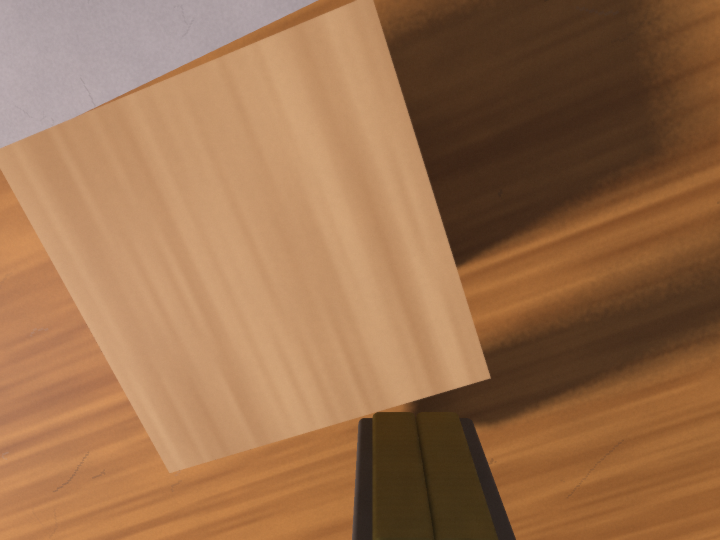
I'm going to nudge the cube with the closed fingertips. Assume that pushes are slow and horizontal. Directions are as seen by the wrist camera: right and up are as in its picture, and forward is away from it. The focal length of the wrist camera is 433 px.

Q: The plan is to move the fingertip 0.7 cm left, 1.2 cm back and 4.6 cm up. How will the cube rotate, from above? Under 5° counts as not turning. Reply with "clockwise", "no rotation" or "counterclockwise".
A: counterclockwise
